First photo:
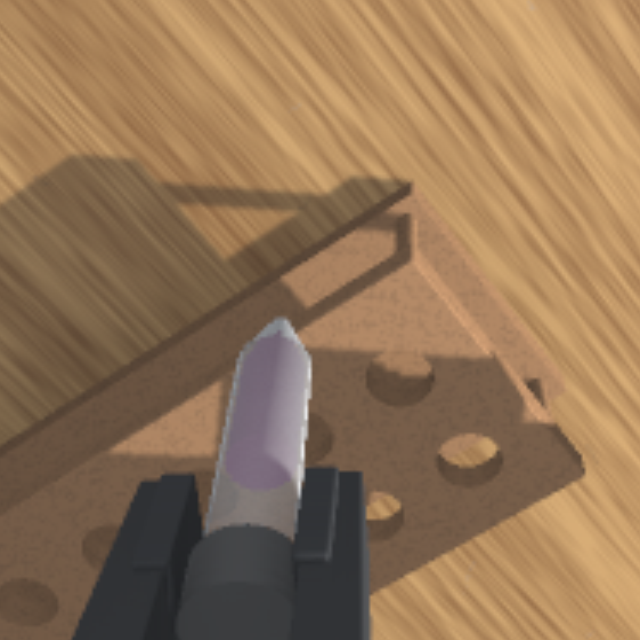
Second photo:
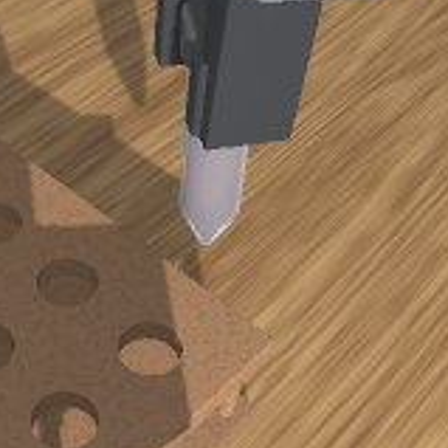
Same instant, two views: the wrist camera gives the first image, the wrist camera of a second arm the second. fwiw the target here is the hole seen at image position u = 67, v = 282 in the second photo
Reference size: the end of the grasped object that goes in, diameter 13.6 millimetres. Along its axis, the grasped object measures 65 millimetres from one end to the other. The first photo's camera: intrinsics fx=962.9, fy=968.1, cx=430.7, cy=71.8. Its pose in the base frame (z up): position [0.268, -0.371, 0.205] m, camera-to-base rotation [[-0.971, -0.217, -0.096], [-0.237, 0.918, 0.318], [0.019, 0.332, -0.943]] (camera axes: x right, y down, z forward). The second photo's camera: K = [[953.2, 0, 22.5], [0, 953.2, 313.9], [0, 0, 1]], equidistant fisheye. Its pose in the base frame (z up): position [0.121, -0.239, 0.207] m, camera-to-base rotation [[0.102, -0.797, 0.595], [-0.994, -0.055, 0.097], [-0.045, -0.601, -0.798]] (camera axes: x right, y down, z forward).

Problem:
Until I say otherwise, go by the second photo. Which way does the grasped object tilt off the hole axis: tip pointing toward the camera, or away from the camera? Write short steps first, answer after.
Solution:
Tip at (205, 239)
20 mm back along its center line: (211, 181)
If it were straight, that would be at (214, 177)
The difference has a component of 3.2 px toward the camera
At about 3.25 px/mm, that's 3.2 / 3.25 = 1.0 mm
Its rear end leans asin(1.0 / 20) = 3° that way, so its tip points away from the camera
Answer: Away
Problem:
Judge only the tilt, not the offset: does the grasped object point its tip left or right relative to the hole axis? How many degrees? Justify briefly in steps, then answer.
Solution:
Tip at (205, 239)
20 mm back along its center line: (211, 181)
If it were straight, that would be at (214, 177)
The difference has a component of 3.0 px left
At about 4.61 px/mm, that's 3.0 / 4.61 = 0.7 mm
Its rear end leans asin(0.7 / 20) = 2° that way, so its tip points right
Answer: Right, 2°
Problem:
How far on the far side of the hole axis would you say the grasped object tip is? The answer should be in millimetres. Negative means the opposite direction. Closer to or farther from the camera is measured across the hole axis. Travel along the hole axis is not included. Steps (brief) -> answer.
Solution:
The second photo: tip at (205, 239), hole at (67, 282)
The first photo: tip at (280, 325), hole at (300, 438)
Let g be the gap along the axis, d the offset away from the second photo's camera, and s the offset to the right in the second photo
s ≈ 31.2 mm
In the second photo it looks 9.6 mm out along the axis: 0.63 g + 0.77 d - 0.09 s = 9.6
In the first photo it looks -7.3 mm across the axis (right is positive): -1.0 d + 0.1 s = -7.3
Solving: g = 7.0 mm, d = 10.4 mm
Answer: 10.4
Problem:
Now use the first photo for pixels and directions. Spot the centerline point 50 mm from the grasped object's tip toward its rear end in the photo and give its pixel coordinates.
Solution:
(251, 533)
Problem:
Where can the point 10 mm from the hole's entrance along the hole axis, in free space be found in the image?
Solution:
(295, 472)
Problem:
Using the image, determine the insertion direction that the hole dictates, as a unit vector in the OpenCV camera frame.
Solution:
[-0.02, -0.33, 0.94]
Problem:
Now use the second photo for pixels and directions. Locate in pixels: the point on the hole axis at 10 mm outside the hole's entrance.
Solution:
(66, 253)
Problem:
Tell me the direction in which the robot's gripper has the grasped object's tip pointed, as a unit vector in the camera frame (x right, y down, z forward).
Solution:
[0.08, 0.56, 0.82]
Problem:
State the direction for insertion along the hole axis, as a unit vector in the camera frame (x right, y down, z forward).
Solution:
[0.04, 0.60, 0.80]
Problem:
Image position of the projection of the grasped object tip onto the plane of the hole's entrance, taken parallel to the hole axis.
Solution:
(202, 258)
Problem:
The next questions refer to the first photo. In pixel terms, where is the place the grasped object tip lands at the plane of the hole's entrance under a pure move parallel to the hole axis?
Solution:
(284, 305)
